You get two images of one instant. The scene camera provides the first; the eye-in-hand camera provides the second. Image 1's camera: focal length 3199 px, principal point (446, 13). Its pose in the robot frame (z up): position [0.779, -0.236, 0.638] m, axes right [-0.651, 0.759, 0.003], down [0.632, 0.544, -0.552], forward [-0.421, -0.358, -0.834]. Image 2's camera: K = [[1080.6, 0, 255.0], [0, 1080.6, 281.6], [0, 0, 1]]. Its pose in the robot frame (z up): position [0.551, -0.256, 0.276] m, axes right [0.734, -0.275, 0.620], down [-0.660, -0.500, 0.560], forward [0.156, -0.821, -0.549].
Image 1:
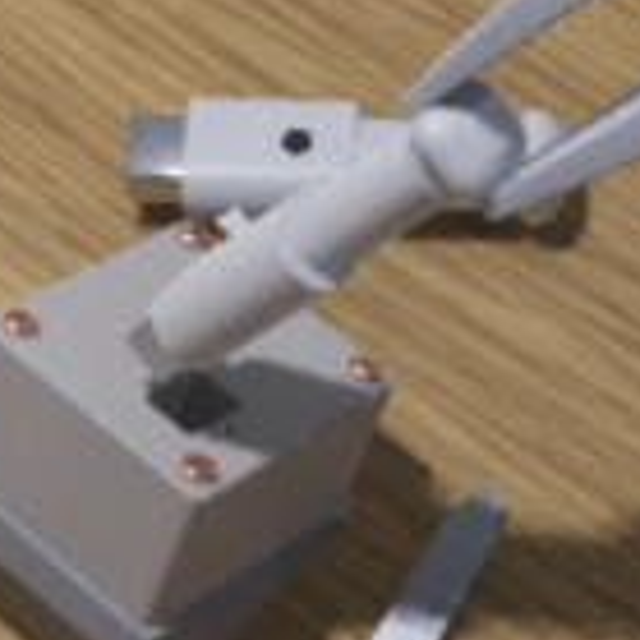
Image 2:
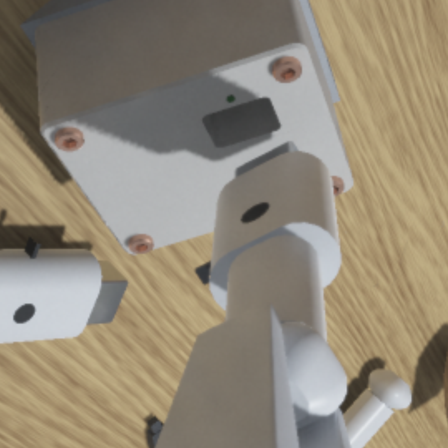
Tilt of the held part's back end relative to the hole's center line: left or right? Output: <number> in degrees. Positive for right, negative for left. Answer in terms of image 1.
25
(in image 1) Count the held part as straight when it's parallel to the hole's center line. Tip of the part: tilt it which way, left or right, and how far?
25° to the right
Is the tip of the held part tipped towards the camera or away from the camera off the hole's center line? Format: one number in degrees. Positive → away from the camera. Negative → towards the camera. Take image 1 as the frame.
12
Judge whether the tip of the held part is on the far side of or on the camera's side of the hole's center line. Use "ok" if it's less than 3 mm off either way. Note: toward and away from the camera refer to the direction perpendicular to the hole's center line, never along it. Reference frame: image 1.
ok
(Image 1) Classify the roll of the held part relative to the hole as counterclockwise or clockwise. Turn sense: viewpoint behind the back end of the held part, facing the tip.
Counterclockwise
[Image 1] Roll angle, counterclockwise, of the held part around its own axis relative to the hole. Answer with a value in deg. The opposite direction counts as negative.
11
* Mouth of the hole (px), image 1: (193, 401)
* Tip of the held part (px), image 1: (161, 340)
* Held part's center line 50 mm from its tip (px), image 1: (342, 222)
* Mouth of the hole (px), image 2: (242, 123)
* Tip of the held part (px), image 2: (274, 173)
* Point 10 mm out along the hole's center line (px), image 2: (248, 156)
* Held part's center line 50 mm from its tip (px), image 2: (274, 282)
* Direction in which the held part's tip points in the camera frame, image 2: [0.01, -0.50, 0.87]
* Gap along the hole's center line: 10 mm
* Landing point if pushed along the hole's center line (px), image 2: (267, 141)
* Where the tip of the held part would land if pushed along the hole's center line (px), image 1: (146, 380)
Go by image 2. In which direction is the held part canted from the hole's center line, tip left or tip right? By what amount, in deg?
Right, 5°
